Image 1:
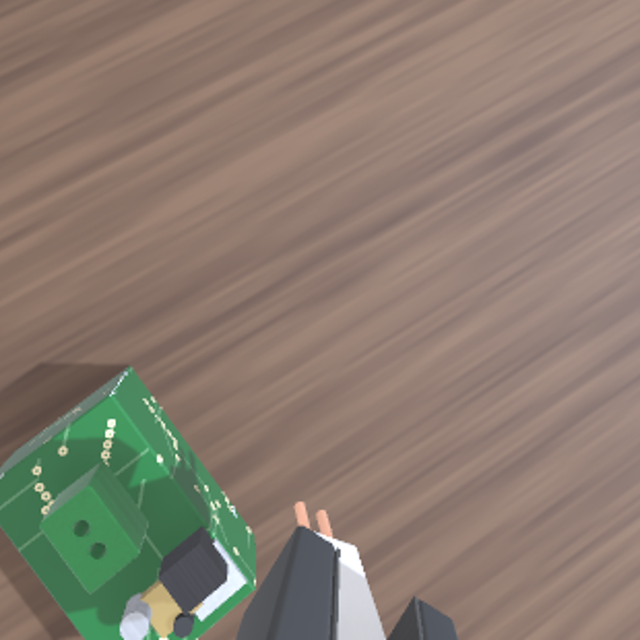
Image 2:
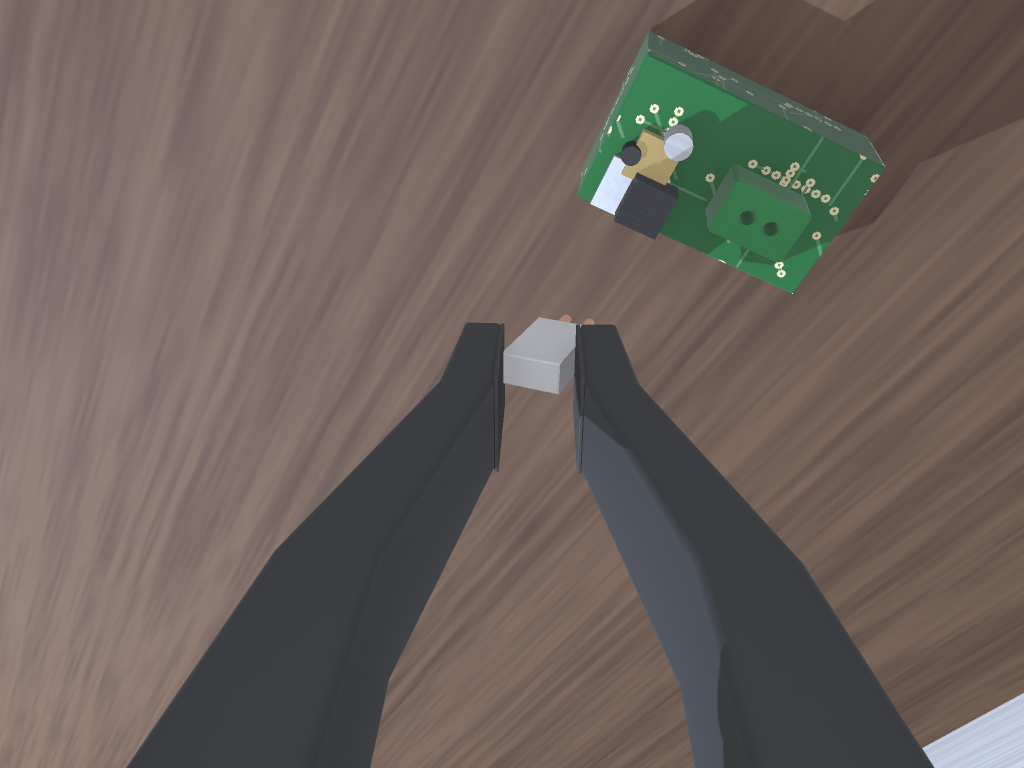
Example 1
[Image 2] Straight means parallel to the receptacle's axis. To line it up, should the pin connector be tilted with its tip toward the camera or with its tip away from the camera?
Tilt it 11° with its tip toward the camera.

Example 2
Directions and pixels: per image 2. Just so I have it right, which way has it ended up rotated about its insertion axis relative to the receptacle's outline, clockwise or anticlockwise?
Anticlockwise

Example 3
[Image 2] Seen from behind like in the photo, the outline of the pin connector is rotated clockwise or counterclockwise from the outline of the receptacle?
counterclockwise

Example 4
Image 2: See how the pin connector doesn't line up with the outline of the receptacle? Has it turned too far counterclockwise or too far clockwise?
counterclockwise

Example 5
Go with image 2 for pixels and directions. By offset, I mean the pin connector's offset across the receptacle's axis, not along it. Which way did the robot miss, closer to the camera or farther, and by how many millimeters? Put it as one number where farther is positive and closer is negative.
+20.0 mm

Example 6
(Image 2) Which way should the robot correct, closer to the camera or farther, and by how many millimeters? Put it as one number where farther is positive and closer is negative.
-20.0 mm

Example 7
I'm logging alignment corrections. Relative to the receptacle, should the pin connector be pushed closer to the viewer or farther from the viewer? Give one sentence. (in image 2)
It should be pushed closer to the viewer.

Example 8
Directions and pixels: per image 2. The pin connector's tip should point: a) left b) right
a

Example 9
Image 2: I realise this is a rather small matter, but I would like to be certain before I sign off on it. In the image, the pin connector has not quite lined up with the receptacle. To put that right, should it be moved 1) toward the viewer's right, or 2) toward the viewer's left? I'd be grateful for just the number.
1

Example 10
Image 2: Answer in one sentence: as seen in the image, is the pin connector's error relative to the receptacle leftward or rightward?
Its error is leftward.

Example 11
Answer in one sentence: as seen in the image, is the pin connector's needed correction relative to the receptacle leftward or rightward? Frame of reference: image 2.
Its needed correction is rightward.
